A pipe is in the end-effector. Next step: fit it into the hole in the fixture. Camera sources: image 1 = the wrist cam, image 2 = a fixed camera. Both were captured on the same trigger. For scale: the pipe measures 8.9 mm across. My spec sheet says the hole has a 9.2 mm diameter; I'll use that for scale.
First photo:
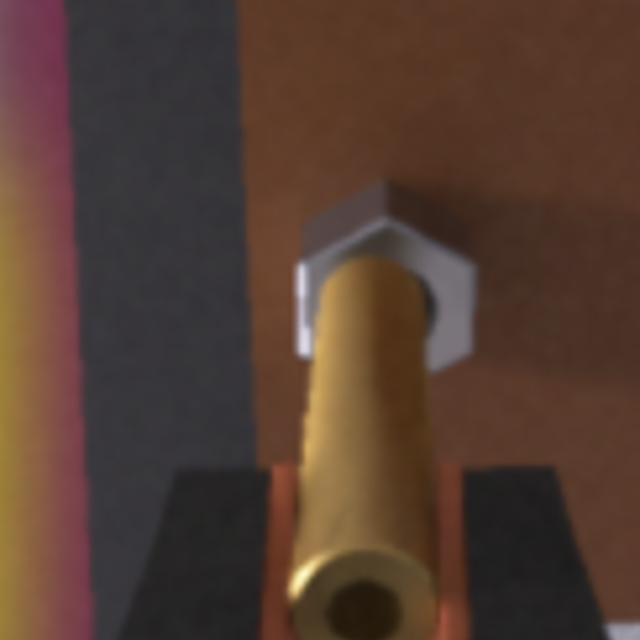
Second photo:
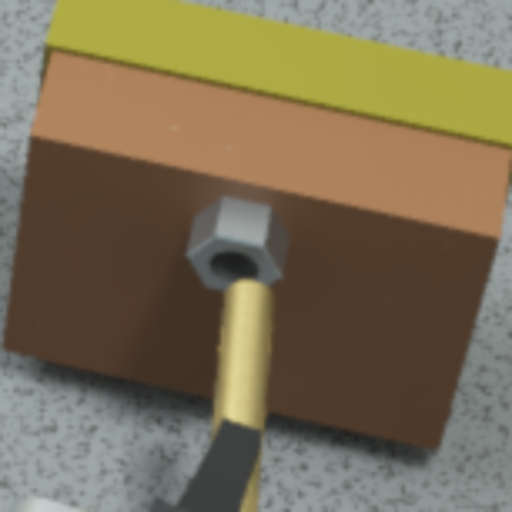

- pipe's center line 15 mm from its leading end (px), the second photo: (243, 363)
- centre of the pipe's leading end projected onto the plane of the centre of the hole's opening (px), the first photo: (373, 272)
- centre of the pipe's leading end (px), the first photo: (372, 306)
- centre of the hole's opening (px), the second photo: (233, 267)

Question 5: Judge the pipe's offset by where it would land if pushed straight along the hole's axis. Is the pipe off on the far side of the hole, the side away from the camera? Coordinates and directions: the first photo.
No

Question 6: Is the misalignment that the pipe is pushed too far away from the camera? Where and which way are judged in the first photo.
No

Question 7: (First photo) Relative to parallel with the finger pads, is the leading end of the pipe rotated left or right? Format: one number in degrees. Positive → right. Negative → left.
0.3
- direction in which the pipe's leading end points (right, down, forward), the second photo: [0.15, -0.66, 0.73]
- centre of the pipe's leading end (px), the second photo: (249, 296)
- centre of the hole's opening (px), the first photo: (387, 311)

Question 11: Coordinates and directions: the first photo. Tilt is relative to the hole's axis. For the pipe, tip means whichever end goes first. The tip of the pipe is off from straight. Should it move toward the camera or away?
toward

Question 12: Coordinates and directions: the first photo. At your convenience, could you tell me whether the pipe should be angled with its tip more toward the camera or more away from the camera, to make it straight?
Toward
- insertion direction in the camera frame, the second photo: [0.24, -0.65, 0.72]
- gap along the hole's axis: 6.7 mm

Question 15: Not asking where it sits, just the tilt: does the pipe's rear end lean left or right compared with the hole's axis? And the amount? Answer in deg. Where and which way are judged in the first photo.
0.3 degrees left
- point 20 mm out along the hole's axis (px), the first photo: (388, 424)
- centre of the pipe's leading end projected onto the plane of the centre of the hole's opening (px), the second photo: (255, 268)

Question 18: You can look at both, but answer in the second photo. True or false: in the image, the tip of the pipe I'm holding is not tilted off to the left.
False

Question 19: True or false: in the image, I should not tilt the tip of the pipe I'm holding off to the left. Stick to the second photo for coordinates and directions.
True
